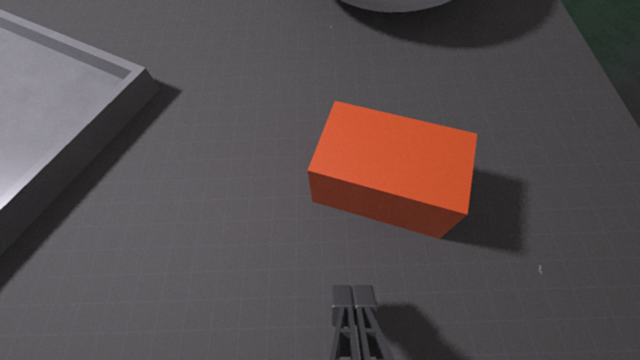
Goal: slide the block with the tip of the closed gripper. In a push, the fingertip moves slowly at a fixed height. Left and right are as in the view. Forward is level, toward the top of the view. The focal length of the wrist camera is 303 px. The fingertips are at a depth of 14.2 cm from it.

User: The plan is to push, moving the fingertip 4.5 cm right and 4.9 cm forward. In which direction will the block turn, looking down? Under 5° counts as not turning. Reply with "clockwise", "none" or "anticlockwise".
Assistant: anticlockwise
